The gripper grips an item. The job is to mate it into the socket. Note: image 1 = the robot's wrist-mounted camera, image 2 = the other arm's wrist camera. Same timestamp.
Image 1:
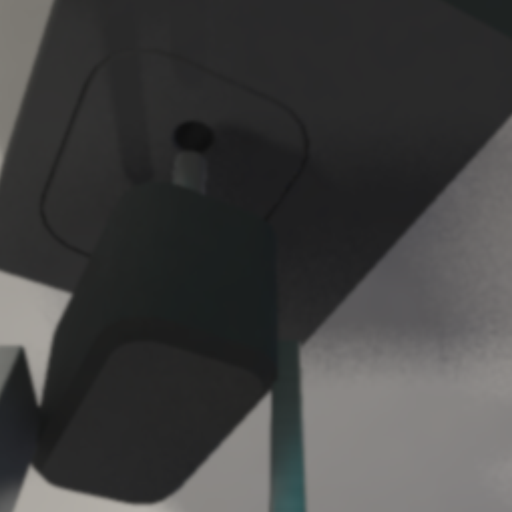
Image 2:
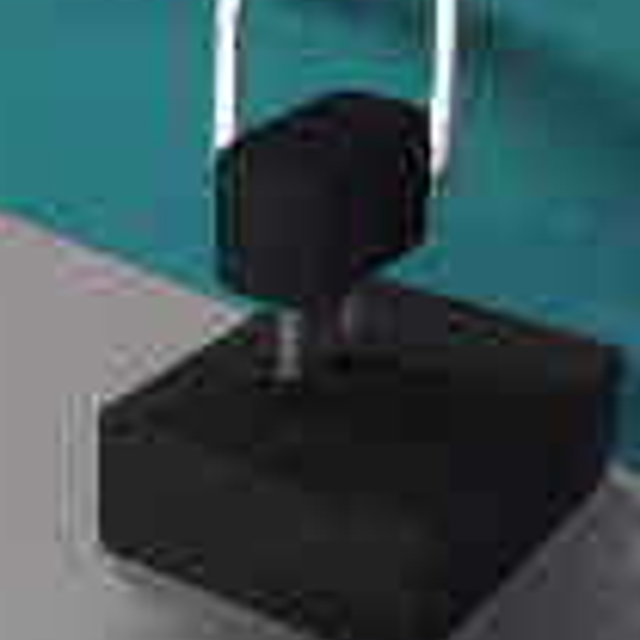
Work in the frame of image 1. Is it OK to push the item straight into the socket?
Yes. It's lined up and straight, so slide it straight in.
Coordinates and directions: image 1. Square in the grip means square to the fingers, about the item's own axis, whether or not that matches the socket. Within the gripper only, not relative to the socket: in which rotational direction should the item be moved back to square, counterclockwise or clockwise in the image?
Counterclockwise
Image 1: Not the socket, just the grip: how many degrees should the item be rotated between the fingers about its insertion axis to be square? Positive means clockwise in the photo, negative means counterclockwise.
-29°
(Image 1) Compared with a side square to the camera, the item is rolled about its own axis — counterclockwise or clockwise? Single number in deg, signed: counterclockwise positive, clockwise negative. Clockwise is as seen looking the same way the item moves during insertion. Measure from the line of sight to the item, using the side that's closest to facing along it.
-17
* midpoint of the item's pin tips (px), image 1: [165, 206]
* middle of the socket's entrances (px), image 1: [169, 184]
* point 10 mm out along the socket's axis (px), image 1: [164, 231]
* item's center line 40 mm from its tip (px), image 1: [142, 434]
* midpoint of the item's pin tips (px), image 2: [320, 354]
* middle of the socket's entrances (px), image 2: [320, 378]
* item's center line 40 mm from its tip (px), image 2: [328, 126]
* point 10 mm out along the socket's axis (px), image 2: [322, 325]
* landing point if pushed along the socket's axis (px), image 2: [318, 378]
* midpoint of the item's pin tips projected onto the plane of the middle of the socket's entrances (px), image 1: [167, 185]
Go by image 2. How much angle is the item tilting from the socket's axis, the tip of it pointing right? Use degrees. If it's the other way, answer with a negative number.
0
